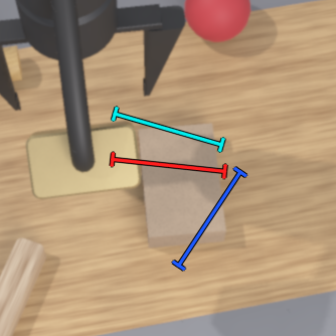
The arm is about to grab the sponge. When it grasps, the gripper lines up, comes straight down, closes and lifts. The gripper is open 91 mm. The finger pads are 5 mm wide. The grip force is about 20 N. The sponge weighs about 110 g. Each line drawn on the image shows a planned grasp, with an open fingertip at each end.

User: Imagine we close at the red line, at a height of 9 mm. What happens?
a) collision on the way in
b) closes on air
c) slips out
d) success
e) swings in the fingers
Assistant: d
